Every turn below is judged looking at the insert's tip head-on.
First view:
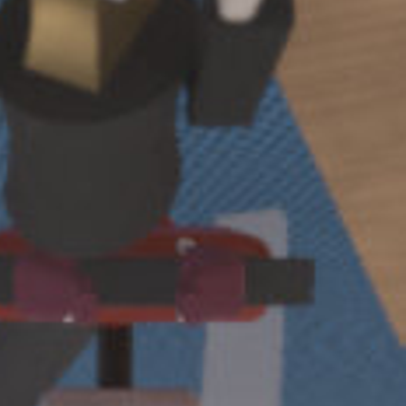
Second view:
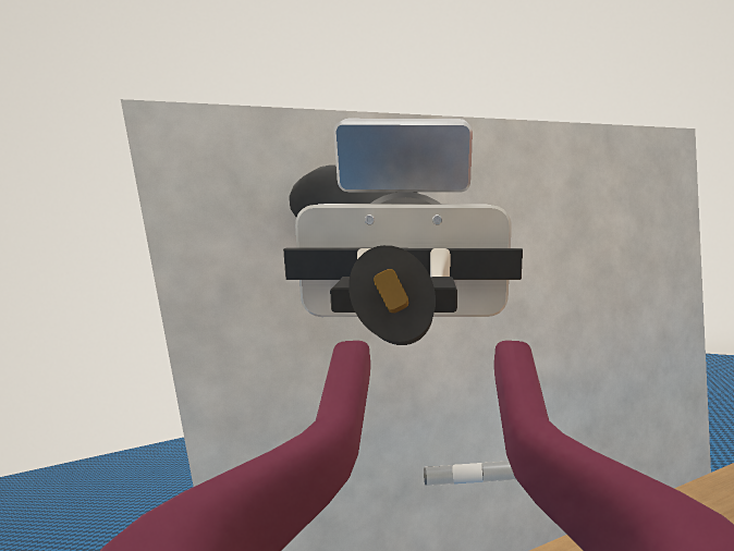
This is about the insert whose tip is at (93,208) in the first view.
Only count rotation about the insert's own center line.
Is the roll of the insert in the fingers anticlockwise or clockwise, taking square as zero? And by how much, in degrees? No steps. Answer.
26 degrees anticlockwise

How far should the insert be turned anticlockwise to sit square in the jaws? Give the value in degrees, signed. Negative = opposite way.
-26
